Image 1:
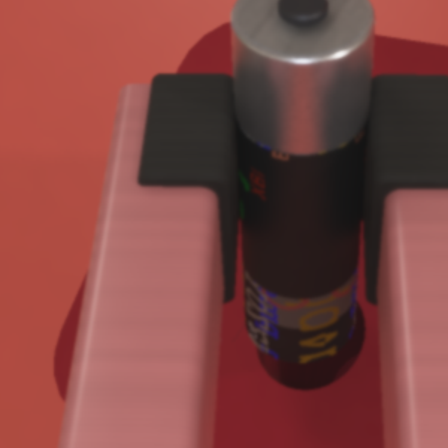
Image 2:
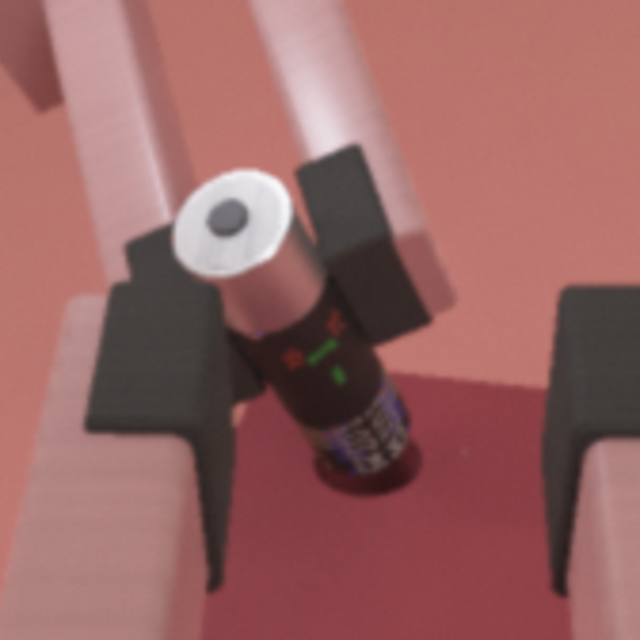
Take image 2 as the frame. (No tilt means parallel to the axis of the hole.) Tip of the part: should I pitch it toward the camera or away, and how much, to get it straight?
Toward, 21°
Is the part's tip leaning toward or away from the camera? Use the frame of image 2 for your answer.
It's leaning away from the camera.
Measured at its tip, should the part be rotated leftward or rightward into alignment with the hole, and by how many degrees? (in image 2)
Leftward, 16°
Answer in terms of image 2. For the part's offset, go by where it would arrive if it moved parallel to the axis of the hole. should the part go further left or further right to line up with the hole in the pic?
further right
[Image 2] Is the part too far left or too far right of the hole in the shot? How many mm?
Left, 1 mm
